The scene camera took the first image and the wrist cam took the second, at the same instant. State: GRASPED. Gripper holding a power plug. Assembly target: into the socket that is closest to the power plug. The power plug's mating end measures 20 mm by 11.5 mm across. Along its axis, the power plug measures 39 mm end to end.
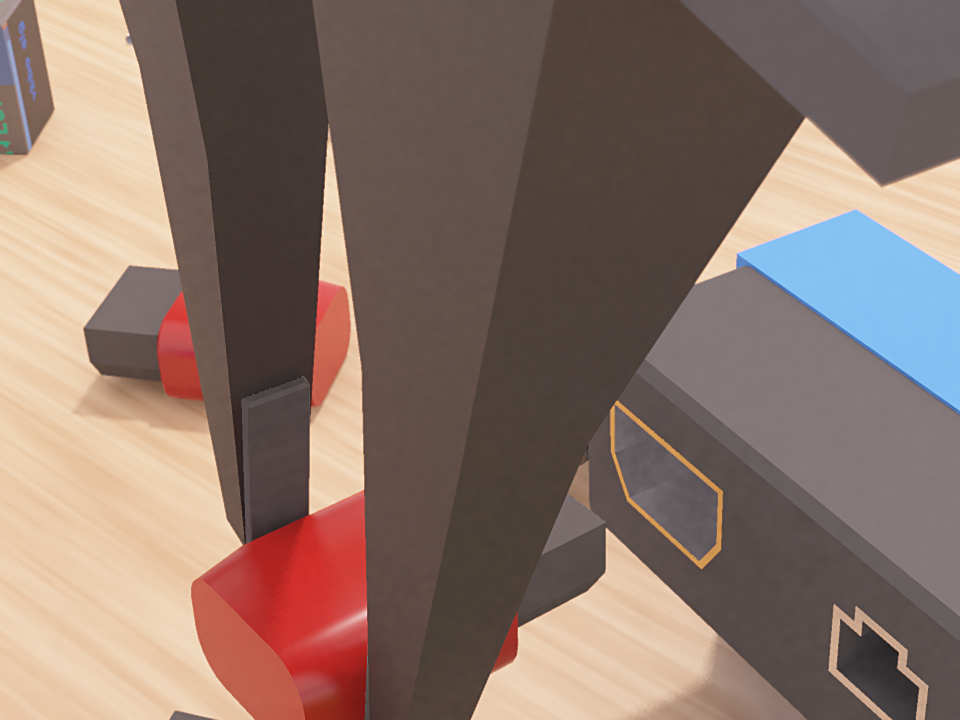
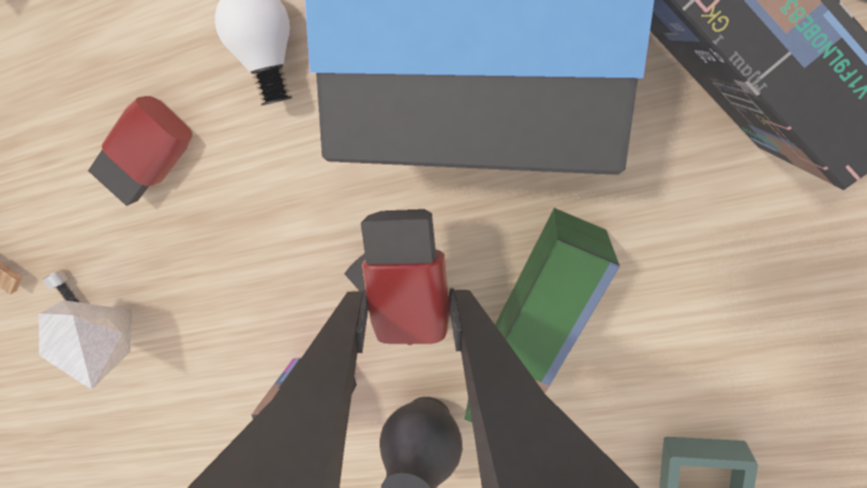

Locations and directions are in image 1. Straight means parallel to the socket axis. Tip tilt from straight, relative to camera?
5° away from the camera.
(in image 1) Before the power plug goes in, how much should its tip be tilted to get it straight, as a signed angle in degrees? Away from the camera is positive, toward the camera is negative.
-5°
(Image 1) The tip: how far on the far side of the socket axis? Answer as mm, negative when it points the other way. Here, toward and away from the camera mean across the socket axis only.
-4.5
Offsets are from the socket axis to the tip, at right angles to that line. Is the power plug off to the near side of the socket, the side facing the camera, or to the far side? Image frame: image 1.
near
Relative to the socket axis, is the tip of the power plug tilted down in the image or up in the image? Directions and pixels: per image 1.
Up
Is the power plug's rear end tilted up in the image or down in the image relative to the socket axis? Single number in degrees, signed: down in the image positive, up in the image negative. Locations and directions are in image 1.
3
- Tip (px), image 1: [549, 518]
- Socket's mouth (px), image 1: [664, 488]
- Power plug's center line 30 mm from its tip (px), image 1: [324, 631]
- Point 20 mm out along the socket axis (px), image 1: [519, 549]
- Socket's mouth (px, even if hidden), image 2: [394, 154]
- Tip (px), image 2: [398, 214]
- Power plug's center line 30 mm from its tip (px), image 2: [409, 306]
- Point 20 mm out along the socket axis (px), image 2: [395, 219]
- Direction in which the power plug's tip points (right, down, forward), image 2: [-0.10, -0.94, -0.32]
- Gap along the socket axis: 17.0 mm
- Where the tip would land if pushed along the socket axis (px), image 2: [397, 157]
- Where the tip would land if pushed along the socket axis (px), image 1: [674, 466]
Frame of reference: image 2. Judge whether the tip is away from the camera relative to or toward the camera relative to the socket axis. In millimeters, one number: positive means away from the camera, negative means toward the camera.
-4.8
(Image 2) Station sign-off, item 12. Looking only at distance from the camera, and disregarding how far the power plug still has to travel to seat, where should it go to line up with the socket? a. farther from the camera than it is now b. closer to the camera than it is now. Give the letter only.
a
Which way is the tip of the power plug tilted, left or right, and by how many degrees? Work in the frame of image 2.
Left, 6 degrees
